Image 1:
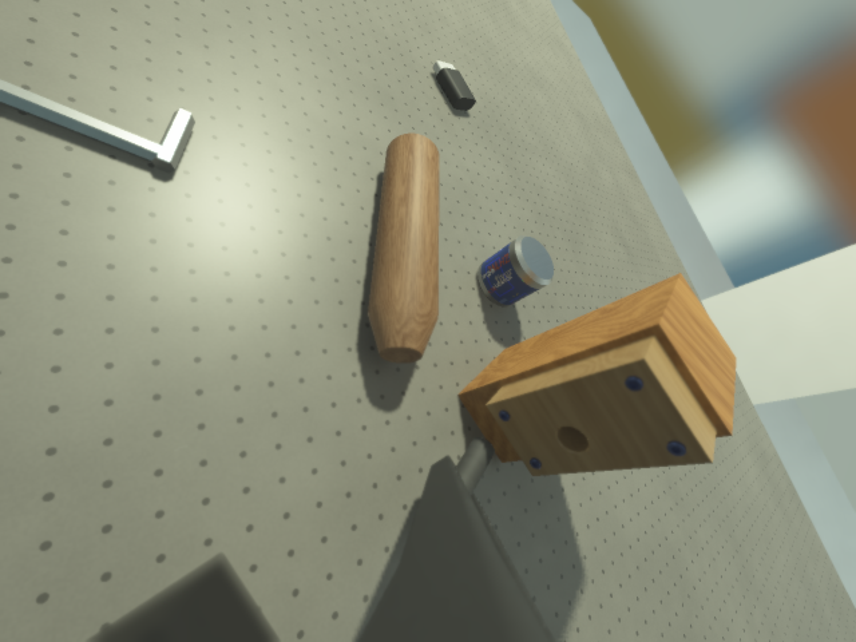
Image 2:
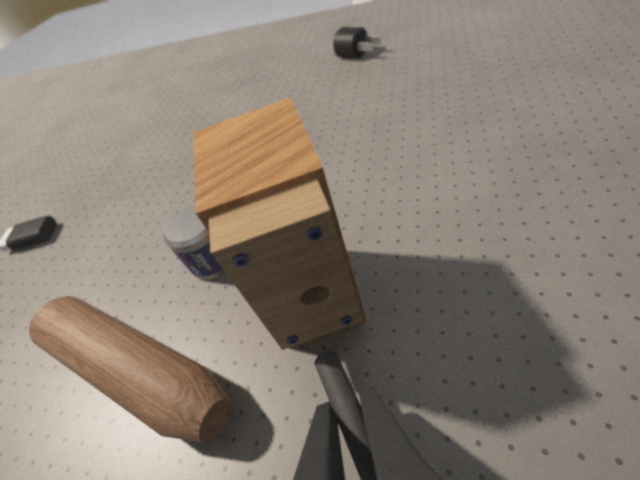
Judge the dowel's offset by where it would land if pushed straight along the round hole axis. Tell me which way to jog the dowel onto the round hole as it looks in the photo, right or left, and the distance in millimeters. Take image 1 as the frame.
Right, 22.0 millimeters

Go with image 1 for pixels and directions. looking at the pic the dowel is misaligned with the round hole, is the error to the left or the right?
to the left

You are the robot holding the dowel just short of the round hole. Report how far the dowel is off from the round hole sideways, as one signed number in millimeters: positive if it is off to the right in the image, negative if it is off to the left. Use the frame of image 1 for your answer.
-22.0 mm

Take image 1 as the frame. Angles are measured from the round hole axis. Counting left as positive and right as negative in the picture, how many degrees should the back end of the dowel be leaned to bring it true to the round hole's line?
6°

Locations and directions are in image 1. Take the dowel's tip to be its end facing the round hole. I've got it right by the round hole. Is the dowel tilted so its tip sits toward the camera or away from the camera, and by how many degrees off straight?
Tip toward the camera, 3°

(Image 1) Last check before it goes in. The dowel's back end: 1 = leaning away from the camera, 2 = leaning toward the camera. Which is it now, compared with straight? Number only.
1

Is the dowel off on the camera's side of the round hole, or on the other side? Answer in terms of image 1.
the other side

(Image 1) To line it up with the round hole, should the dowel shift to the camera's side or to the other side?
the camera's side

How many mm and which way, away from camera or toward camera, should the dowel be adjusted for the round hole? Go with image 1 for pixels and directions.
24.7 mm toward the camera.
